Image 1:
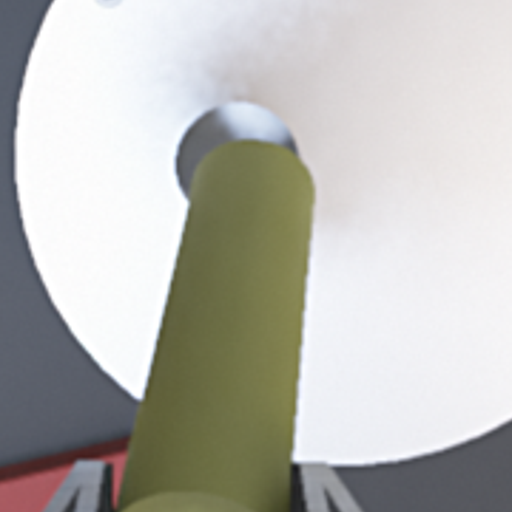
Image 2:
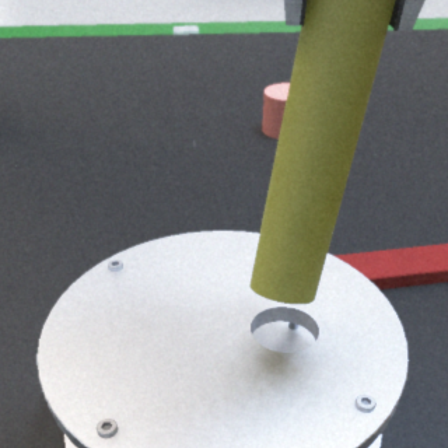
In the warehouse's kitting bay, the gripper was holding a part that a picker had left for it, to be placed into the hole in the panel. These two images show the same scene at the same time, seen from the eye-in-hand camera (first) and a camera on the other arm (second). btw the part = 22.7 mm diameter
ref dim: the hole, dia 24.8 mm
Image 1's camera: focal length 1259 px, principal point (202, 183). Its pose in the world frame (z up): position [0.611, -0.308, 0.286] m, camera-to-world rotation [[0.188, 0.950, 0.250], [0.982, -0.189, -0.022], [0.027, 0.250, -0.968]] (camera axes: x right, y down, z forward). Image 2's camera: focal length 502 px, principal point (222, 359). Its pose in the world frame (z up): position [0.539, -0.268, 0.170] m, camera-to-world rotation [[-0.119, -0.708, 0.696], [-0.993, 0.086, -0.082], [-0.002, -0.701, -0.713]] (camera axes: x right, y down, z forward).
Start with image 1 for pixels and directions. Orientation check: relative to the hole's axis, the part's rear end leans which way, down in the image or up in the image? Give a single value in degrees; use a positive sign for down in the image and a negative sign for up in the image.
17.9
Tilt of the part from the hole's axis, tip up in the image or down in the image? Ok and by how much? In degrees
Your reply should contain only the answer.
17.9 degrees up
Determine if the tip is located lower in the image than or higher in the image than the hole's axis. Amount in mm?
1.2 mm lower
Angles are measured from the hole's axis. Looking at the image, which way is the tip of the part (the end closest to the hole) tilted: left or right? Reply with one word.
right
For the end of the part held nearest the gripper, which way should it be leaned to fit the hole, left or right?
right
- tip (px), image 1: (253, 192)
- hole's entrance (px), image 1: (236, 165)
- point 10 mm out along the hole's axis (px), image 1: (239, 178)
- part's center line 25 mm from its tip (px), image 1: (240, 272)
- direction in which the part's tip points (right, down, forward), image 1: [0.12, -0.53, 0.84]
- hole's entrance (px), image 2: (284, 328)
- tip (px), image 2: (282, 291)
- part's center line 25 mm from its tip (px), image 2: (299, 217)
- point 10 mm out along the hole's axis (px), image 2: (287, 307)
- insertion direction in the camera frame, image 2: [0.00, 0.70, 0.71]
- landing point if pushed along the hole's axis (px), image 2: (278, 326)
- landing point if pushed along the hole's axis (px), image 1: (248, 171)
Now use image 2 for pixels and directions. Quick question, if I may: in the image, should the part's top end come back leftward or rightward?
It should come back 6.8° leftward.
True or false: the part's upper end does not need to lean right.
true
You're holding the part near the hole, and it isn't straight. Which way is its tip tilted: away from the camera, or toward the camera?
toward
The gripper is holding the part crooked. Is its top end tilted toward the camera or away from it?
away
